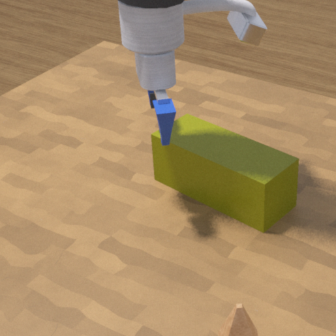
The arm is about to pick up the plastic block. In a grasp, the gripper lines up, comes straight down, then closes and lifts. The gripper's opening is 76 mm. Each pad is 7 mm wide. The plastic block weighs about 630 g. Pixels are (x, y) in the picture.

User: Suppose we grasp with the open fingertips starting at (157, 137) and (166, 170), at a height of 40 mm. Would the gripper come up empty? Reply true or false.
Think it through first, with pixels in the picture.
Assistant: Way in: clear.
The fingers overlap it by 26 mm from their tips.
They meet a corner or a slope.
That's too steep for friction to hold.
Answer: true
